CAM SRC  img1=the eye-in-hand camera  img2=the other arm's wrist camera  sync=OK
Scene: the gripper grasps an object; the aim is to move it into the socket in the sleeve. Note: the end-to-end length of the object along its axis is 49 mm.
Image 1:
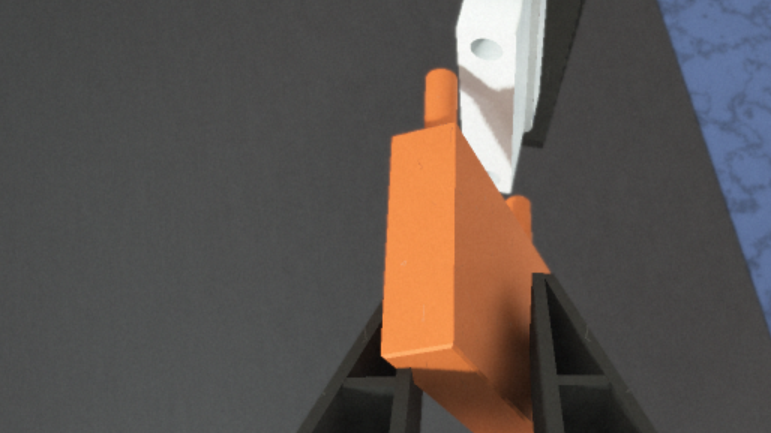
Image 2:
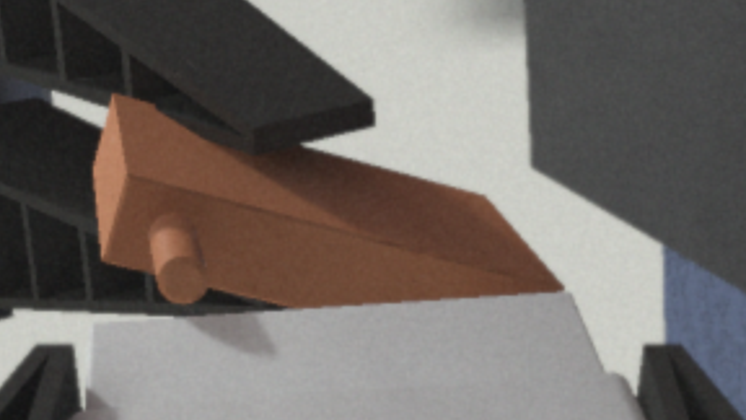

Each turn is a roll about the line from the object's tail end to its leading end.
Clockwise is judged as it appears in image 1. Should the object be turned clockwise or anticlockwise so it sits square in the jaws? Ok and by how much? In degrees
21 degrees clockwise

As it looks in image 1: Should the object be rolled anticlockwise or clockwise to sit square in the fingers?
clockwise
